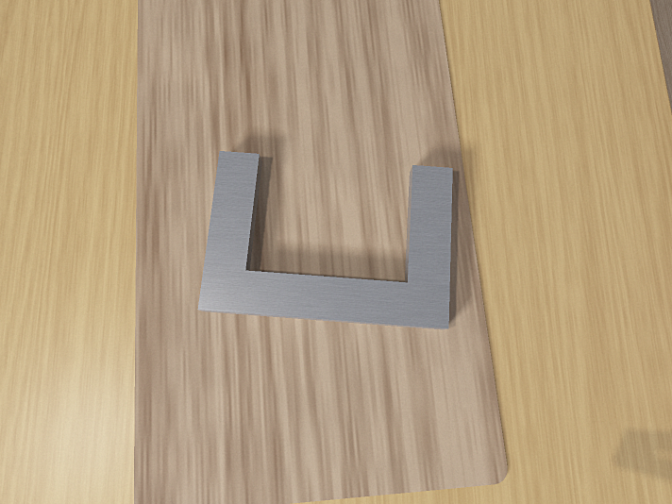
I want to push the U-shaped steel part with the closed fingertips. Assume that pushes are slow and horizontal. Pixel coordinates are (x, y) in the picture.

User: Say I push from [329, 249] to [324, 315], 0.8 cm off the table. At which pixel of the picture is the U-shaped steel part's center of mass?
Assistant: [328, 258]

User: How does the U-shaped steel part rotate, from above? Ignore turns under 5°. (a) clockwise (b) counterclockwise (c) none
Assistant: c
